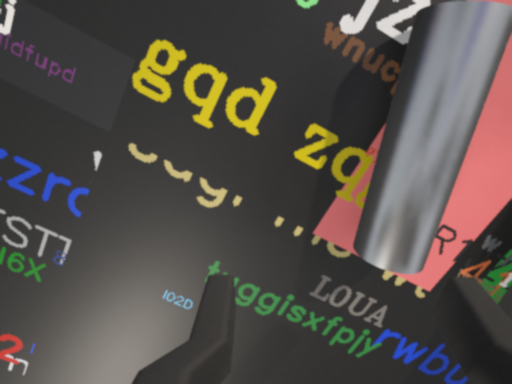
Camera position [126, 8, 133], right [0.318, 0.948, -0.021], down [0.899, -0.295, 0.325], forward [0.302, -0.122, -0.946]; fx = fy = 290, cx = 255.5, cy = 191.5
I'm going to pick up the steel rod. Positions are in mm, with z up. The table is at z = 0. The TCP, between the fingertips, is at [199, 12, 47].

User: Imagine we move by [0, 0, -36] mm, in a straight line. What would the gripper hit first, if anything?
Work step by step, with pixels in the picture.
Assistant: Path of the gripper's tip: [336, 295] to [317, 244]
Height above the table: 47 mm to 10 mm
After 18 mm, a finger hits the steel rod at [413, 273].
Answer: The steel rod
